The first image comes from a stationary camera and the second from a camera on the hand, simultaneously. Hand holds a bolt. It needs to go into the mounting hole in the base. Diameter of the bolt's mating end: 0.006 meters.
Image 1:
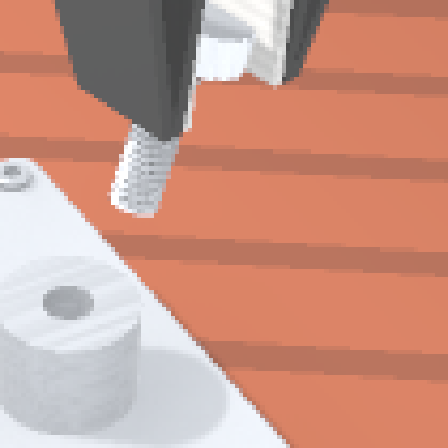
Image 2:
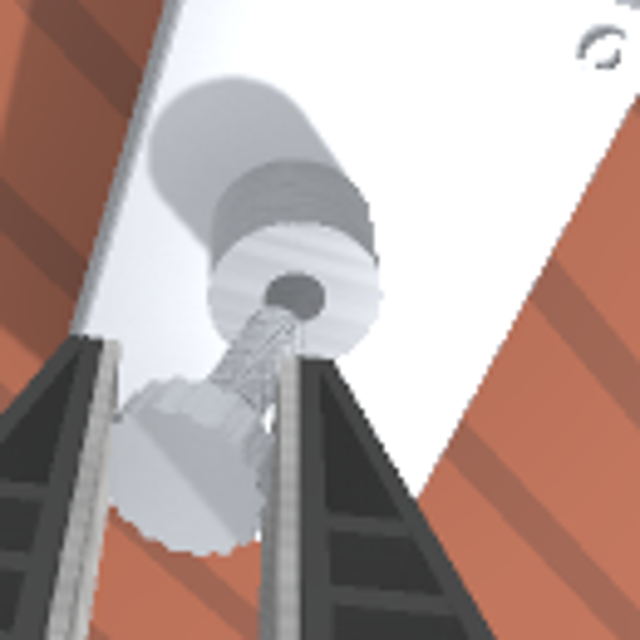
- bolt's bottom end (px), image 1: (132, 204)
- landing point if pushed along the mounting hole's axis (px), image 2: (274, 234)
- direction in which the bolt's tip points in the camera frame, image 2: [0.43, -0.54, 0.72]
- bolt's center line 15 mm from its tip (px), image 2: (216, 426)
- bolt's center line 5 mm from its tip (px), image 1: (145, 165)
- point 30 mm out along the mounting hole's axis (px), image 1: (72, 96)
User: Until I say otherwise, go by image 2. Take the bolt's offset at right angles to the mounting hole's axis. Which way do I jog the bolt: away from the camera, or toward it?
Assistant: away
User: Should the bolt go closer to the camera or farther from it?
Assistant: Farther
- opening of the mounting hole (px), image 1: (68, 302)
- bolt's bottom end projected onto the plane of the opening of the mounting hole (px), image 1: (126, 323)
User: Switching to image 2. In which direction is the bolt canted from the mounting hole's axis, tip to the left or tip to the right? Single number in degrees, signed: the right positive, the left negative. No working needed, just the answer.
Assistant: 21
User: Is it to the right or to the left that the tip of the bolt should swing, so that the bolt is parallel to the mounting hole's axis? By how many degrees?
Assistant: 21 deg left
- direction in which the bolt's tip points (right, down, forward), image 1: [-0.27, 0.80, 0.53]
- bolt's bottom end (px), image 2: (278, 333)
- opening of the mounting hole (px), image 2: (294, 299)
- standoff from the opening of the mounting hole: 0.0179 m
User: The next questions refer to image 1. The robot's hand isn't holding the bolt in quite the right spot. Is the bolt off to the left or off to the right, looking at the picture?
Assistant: It's off to the right.
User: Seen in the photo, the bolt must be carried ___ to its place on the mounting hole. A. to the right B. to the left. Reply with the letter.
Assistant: B
